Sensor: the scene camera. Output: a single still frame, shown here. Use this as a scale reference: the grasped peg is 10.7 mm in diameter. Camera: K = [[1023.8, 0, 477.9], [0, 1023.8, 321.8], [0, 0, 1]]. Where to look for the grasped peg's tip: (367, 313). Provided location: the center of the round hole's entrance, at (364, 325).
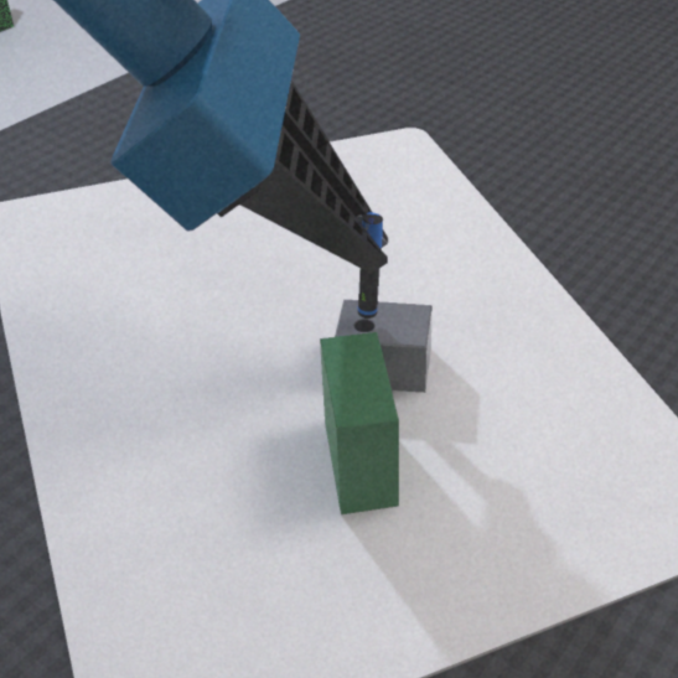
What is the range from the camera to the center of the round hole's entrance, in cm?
56.4 cm

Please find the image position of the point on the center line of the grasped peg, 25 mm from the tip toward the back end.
(369, 276)

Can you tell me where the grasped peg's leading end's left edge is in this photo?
(358, 313)

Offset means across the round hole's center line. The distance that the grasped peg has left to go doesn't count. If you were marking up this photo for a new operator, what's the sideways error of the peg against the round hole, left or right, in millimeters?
Right, 1.7 mm

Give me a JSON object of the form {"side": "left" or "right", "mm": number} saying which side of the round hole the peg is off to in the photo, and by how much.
{"side": "right", "mm": 1.7}

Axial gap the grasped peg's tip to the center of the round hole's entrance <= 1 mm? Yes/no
No

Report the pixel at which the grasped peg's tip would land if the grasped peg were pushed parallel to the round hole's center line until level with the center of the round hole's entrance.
(367, 323)

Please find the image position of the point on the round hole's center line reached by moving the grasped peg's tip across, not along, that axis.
(364, 315)

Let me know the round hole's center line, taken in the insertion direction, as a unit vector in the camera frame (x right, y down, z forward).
[-0.05, 0.78, 0.63]

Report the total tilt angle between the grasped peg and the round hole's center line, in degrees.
3.6
